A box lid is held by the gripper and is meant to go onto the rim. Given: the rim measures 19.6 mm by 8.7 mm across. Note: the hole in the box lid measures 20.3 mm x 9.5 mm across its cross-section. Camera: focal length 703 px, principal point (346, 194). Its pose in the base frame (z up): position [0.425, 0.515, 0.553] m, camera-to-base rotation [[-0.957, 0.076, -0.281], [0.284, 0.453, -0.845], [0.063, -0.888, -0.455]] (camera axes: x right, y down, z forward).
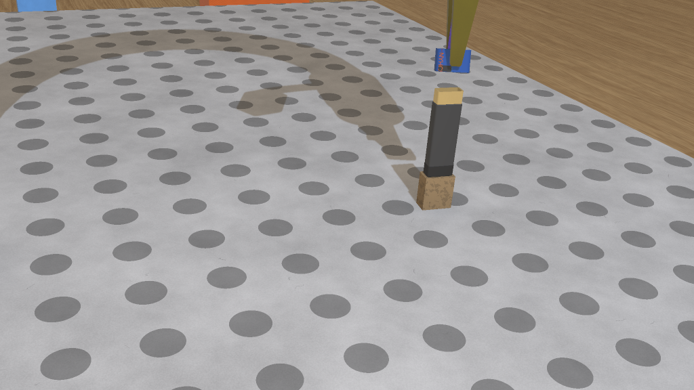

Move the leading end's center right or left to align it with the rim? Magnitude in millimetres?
Left, 0.1 mm

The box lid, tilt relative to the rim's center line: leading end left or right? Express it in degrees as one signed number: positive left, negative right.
-3

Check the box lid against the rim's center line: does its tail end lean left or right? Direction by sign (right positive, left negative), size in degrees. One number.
-3

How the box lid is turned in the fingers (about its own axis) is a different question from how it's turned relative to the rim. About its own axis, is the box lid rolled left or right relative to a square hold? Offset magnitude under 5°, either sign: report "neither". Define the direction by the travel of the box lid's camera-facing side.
neither

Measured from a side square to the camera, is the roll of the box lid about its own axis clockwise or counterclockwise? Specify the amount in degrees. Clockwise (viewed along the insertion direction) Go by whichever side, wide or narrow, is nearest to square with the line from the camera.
Counterclockwise, 9°

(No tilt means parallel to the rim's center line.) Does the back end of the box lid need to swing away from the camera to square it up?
No

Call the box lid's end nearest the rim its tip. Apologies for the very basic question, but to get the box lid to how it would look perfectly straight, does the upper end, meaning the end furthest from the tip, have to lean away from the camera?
No

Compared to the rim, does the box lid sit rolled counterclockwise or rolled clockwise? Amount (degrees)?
Clockwise, 16°

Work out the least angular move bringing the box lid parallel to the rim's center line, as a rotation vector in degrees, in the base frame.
[-14, 3, 0]

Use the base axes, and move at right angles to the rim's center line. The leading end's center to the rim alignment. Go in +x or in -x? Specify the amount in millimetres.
+x, 4.5 mm

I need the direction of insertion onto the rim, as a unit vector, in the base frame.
[0.00, 0.00, -1.00]

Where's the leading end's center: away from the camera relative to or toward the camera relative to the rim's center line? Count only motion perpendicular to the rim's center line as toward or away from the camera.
Away
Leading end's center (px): (451, 71)
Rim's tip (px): (449, 89)
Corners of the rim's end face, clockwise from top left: (434, 88), (459, 87), (464, 91), (438, 92)
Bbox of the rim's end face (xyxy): [434, 87, 464, 92]
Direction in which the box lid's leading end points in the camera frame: [-0.05, 0.97, 0.22]
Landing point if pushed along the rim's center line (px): (449, 85)
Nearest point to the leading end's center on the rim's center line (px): (450, 75)
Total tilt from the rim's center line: 14°
